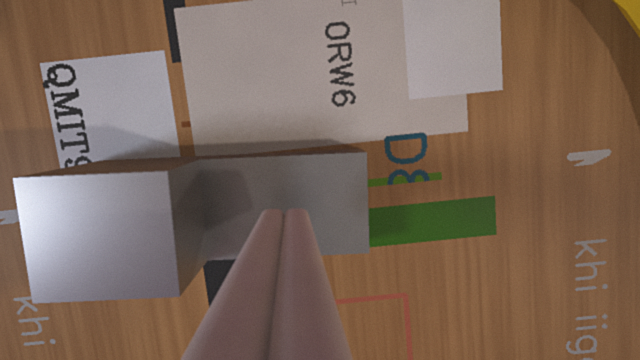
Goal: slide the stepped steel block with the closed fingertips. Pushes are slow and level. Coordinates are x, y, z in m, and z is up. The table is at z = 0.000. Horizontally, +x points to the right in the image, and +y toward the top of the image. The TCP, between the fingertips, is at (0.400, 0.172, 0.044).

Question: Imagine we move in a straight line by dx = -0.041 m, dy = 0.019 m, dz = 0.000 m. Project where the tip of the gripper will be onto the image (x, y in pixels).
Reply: (145, 165)

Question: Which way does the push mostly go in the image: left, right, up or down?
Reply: left

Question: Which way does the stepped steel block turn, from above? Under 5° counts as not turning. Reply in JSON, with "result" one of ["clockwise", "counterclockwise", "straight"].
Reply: {"result": "counterclockwise"}
